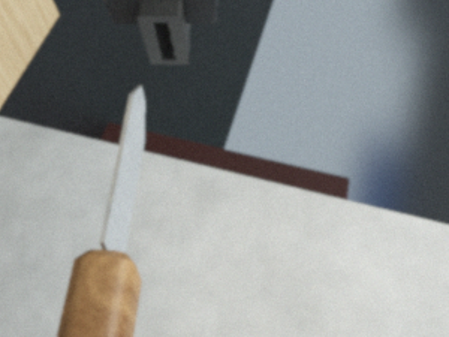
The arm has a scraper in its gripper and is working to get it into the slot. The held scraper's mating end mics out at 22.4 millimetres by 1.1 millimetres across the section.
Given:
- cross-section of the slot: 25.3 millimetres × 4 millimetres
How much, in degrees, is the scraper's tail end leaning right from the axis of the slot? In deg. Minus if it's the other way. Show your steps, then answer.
Leading end at (142, 93)
50 mm back along its center line: (105, 288)
If it were straight, that would be at (127, 299)
The difference has a component of 20.4 px left
At about 4.54 px/mm, that's 20.4 / 4.54 = 4.5 mm
Its tail end leans asin(4.5 / 50) = 5° that way, so its leading end points right
Final answer: -5

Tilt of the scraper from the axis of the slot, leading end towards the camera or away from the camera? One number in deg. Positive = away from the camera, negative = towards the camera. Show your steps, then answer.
If it were straight, the scraper would be seen about 71° from end-on
It's seen about 57° from end-on
Its tail end leans 71 - 57 = 14° towards the camera, so its leading end points away from the camera
Final answer: 14

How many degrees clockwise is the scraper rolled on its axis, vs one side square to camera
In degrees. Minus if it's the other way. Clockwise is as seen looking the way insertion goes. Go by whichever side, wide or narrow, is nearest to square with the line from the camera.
-13

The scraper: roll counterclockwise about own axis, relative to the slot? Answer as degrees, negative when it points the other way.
1

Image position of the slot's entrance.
(164, 42)

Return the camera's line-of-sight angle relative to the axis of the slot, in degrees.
66

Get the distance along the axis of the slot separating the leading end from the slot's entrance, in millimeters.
14.9

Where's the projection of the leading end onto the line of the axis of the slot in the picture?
(161, 92)

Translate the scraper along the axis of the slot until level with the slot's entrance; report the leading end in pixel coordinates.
(146, 43)
